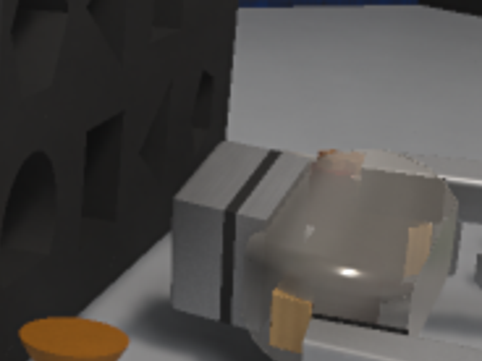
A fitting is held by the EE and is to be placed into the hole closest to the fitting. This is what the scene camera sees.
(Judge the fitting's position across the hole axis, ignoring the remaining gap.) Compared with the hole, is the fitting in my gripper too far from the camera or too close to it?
It's too close to the camera.
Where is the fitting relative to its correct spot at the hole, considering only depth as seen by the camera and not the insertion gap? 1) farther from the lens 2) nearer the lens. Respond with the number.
2
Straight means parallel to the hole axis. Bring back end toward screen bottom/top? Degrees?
Toward screen top, 5°
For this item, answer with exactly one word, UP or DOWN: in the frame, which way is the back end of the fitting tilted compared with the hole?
DOWN
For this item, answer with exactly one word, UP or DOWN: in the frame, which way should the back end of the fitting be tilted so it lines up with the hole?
UP
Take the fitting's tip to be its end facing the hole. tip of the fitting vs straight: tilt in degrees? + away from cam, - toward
+5°
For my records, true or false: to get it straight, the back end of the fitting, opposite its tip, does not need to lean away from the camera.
False
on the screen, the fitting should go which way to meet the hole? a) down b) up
b
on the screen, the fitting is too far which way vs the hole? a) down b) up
a
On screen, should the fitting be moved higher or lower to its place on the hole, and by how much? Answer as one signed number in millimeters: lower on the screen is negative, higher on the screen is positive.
+7.3 mm
